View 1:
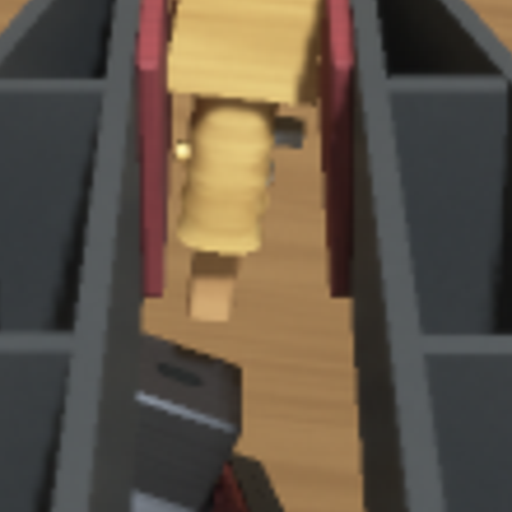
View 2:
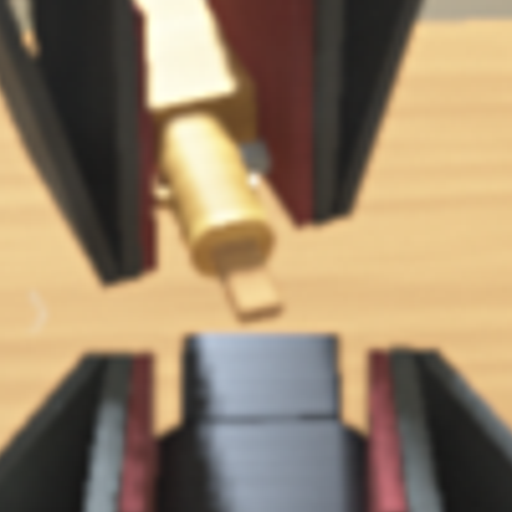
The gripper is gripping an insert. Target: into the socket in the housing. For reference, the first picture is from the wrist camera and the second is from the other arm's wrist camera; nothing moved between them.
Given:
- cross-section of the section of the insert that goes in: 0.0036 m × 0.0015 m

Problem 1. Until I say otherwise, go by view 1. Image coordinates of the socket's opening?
(179, 374)
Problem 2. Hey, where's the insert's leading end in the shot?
(208, 315)
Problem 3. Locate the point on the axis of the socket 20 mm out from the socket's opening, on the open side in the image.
(280, 165)
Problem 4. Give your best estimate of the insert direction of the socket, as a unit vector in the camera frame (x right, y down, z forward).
[-0.35, 0.83, 0.43]
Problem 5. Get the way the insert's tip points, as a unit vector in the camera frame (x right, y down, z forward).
[-0.09, 0.90, 0.43]
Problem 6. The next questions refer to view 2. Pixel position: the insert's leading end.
(261, 314)
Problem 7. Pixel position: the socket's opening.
(260, 373)
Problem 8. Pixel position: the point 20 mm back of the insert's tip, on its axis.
(186, 140)
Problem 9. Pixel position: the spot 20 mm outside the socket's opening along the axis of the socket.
(258, 180)
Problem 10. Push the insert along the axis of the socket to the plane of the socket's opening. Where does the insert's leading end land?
(261, 373)
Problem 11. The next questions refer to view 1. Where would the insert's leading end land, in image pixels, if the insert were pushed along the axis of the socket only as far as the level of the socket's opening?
(179, 375)
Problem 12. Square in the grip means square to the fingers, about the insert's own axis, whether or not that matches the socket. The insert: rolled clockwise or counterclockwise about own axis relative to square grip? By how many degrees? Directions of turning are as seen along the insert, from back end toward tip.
Unclear from this view: somewhere between 10° clockwise and 22° counterclockwise. A closer look or another angle would help.
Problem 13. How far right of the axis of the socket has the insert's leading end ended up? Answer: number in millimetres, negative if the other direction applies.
0.1
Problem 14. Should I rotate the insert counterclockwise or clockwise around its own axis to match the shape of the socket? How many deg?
Hard to tell from this view: probably between 4° clockwise and 28° counterclockwise. I'd look again from closer, or from another side.
